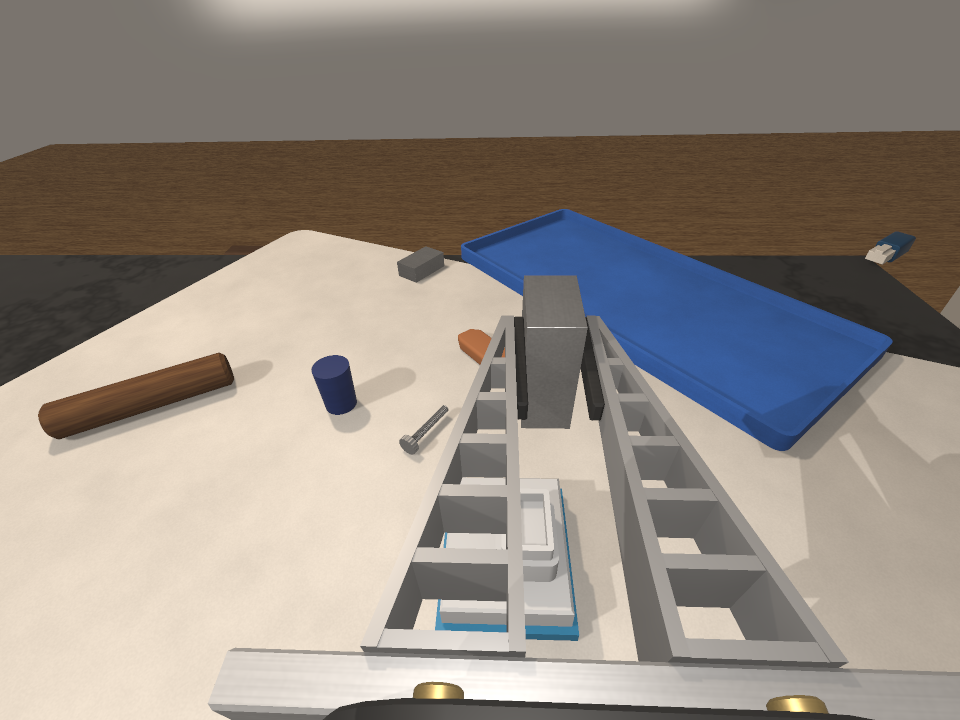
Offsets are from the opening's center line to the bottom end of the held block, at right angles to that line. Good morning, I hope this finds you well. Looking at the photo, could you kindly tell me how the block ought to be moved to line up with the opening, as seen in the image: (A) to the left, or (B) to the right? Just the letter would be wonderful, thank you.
A
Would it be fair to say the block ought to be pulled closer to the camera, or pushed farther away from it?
pushed
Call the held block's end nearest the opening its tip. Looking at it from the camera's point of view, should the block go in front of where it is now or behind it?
behind
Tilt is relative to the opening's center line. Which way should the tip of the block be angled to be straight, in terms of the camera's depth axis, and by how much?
Toward the camera, 4°
